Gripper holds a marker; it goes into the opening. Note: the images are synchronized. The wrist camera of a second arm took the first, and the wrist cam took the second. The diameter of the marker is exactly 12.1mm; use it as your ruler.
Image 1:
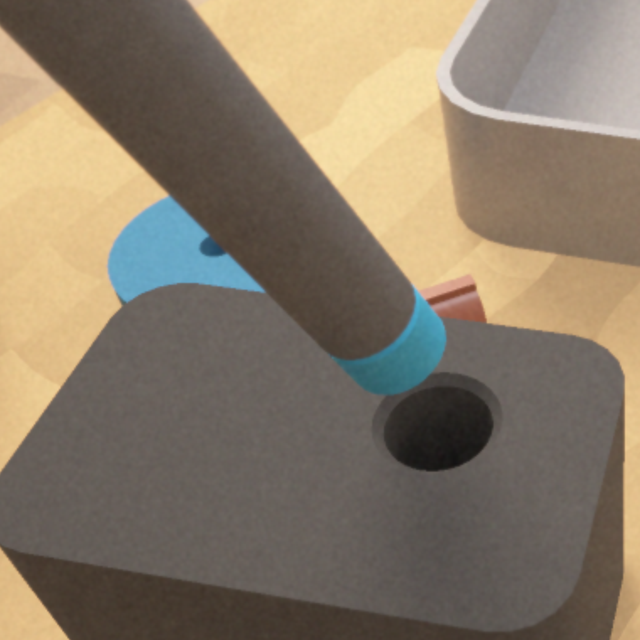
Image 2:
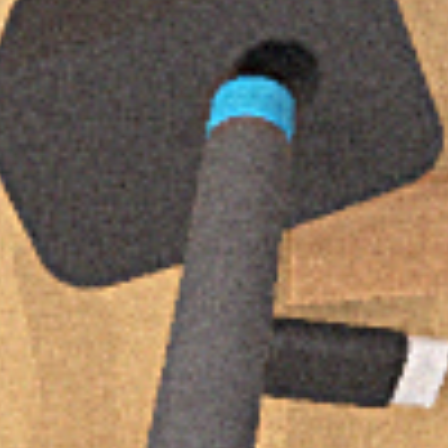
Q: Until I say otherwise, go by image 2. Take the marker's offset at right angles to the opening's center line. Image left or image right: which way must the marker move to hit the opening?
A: Image right
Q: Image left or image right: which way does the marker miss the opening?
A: Image left
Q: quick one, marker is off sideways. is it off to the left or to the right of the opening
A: to the left
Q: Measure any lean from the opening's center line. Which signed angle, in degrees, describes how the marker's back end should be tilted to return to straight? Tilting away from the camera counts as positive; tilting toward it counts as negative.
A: -16°
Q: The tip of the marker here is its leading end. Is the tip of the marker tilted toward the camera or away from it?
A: toward
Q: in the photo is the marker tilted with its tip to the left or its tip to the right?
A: right
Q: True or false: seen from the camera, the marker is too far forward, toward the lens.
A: True
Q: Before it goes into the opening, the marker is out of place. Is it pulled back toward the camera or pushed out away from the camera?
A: Pulled back
